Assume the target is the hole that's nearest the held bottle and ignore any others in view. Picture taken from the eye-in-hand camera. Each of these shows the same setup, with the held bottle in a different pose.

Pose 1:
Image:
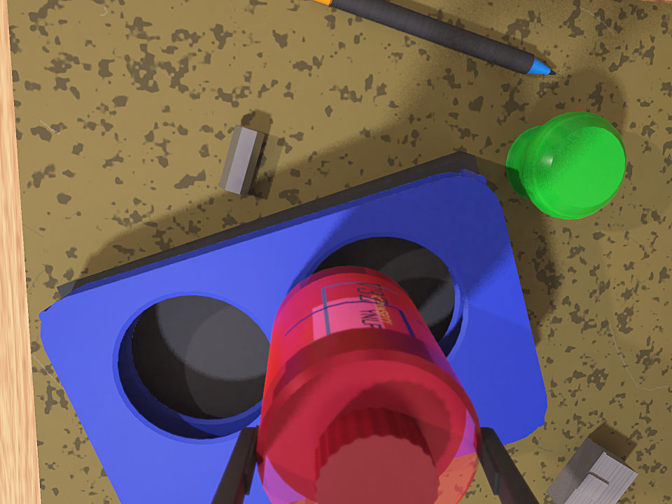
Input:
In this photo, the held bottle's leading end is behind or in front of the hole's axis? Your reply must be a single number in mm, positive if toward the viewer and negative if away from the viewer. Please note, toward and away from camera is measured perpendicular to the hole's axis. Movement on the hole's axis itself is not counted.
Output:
-3.7
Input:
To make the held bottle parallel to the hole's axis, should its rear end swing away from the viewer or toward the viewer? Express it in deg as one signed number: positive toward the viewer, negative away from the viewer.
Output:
1
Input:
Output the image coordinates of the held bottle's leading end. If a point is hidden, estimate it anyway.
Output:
(346, 335)
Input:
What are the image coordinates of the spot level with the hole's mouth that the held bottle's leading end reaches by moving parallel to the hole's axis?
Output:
(346, 329)

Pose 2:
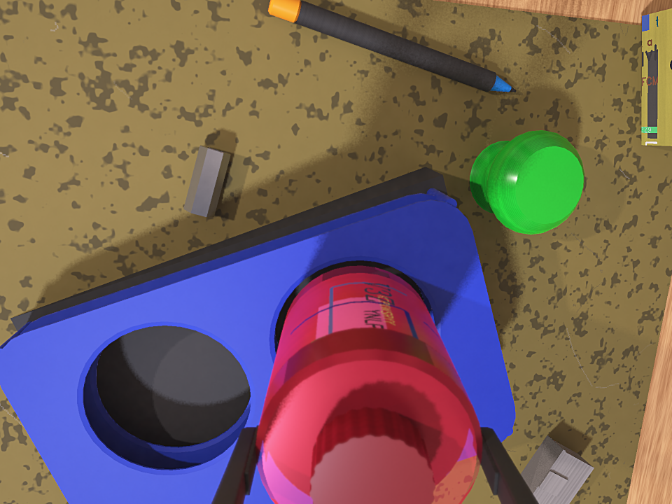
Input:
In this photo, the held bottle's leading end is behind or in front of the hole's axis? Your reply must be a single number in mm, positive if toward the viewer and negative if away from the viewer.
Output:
3.3
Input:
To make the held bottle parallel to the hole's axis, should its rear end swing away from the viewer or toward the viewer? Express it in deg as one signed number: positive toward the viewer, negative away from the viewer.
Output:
-3
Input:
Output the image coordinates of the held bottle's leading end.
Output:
(357, 335)
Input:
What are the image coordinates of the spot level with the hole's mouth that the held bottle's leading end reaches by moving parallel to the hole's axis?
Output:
(356, 331)

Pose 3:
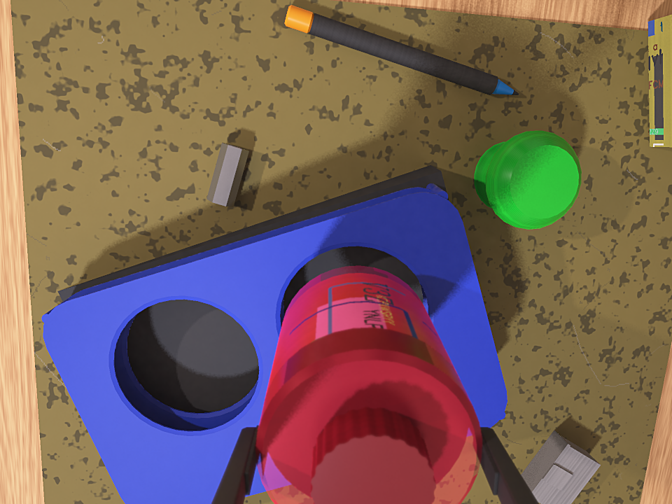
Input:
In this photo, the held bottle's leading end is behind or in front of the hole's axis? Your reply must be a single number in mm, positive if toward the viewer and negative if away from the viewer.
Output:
3.0
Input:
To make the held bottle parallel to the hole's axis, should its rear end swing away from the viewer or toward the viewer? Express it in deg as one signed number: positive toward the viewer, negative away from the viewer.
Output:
0
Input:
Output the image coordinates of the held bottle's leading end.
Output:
(355, 335)
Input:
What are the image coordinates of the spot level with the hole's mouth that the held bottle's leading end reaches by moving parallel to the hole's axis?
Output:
(353, 312)

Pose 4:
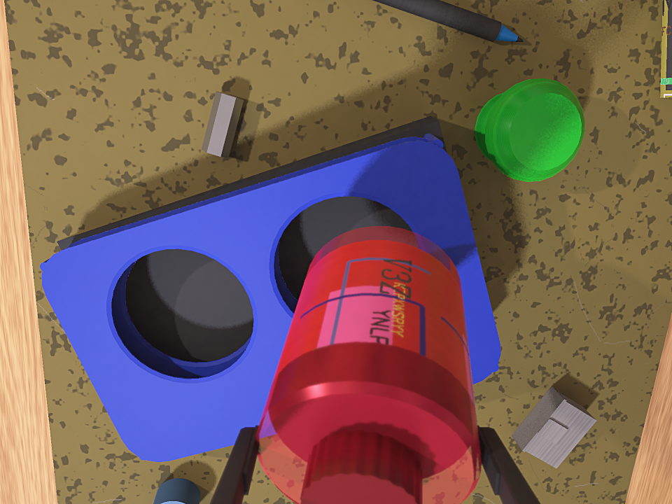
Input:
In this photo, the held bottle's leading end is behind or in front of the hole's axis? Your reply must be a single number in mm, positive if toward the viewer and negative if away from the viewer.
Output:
3.1
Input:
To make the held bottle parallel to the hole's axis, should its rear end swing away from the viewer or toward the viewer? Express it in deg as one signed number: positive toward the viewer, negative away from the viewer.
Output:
14
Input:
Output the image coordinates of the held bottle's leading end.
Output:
(382, 290)
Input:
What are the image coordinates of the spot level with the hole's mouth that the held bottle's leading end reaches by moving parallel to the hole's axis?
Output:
(378, 261)

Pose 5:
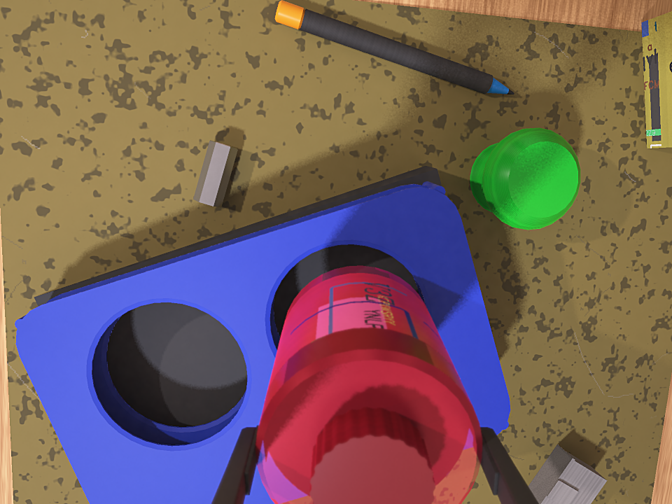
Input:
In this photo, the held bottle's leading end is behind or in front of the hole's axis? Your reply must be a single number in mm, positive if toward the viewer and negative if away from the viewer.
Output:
-1.6
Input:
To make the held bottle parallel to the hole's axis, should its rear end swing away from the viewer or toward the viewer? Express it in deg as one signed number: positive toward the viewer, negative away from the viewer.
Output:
3
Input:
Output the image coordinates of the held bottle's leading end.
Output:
(357, 335)
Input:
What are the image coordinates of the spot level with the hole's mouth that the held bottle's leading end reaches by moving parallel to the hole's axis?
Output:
(355, 324)

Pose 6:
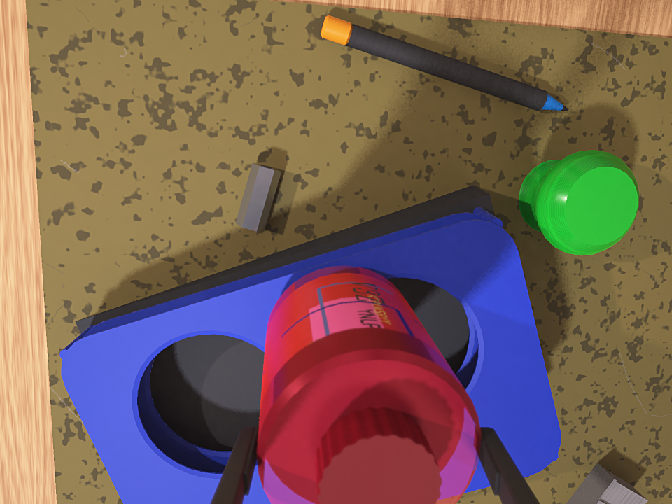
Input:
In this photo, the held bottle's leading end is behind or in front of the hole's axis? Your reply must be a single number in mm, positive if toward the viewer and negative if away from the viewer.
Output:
14.4
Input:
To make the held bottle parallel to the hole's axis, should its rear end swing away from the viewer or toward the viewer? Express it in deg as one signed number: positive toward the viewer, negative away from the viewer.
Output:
1
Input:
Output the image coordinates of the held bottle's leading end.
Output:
(340, 335)
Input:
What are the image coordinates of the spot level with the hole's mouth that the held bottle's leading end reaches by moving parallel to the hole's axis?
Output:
(340, 330)
